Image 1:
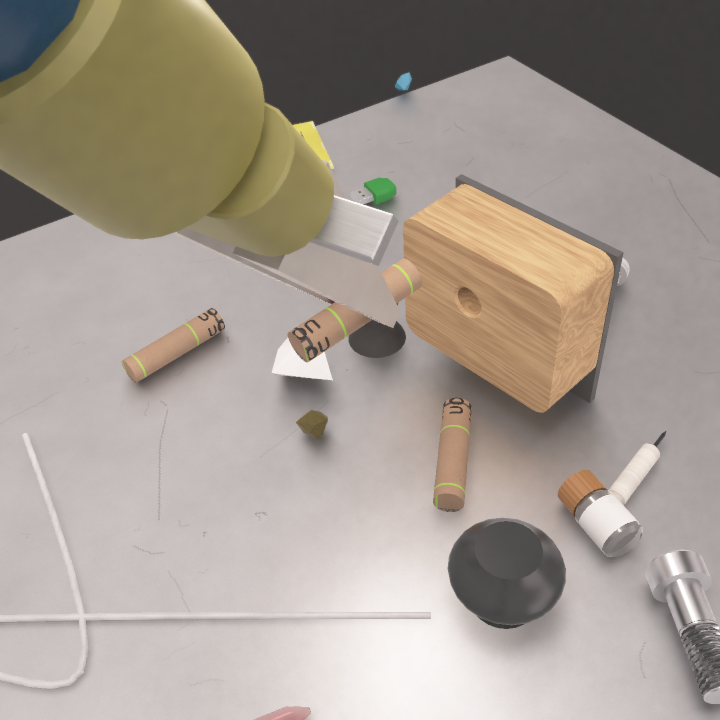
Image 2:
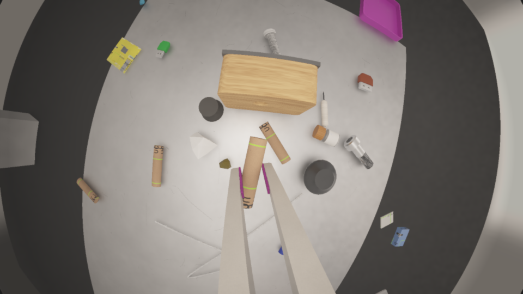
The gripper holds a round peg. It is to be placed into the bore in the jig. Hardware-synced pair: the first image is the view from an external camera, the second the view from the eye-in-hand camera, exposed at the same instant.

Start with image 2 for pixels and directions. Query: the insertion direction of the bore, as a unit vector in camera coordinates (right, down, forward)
[0.10, -1.00, -0.01]

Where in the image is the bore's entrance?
[260, 103]

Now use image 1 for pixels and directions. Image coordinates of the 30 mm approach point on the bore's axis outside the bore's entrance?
[425, 333]

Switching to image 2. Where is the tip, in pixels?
[258, 138]

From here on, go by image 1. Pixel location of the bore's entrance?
[467, 302]

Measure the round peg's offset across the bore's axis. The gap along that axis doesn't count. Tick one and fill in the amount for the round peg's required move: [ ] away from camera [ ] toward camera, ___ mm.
Away from camera, 32.6 mm

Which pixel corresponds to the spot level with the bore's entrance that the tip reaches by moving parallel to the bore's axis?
[469, 233]

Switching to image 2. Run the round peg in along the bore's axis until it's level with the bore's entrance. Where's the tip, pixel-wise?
[263, 93]

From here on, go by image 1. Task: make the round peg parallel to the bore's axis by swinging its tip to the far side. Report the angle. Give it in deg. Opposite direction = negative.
9

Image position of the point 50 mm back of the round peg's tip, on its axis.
[319, 333]

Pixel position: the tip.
[411, 273]

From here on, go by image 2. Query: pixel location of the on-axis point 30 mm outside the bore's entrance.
[258, 131]

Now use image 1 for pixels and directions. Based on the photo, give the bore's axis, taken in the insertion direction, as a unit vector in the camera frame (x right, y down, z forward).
[0.72, -0.52, 0.46]

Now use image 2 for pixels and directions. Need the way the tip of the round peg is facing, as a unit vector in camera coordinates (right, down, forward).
[0.22, -0.97, -0.10]

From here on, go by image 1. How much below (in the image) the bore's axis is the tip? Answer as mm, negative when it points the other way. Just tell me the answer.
-26.0
